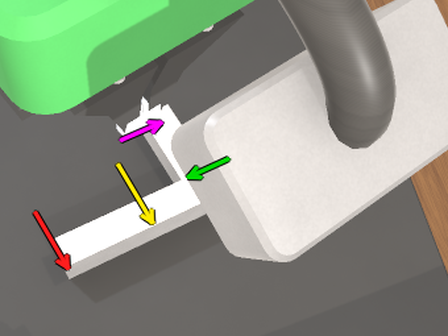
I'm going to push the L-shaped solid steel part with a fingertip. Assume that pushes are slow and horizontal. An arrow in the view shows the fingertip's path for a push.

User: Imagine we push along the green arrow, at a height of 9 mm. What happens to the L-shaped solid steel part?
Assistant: It slides along with almost no turn.
